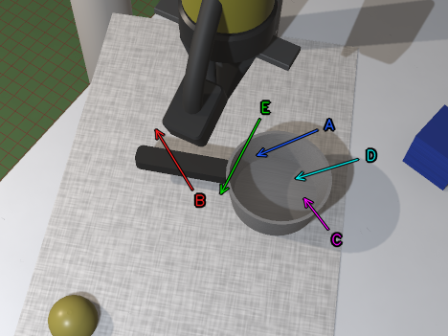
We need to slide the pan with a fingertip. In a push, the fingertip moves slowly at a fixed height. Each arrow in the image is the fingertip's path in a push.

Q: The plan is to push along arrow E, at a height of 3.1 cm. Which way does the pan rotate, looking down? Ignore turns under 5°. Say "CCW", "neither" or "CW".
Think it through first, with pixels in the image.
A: The push goes from [259, 119] to [221, 193].
In the image, it goes mostly down.
The center of mass is at [268, 186]. Projected to the push's height, it's at [269, 180].
The push's line passes left of the center of mass.
Pushing down, left of the center of mass, turns it counterclockwise.
Answer: CCW
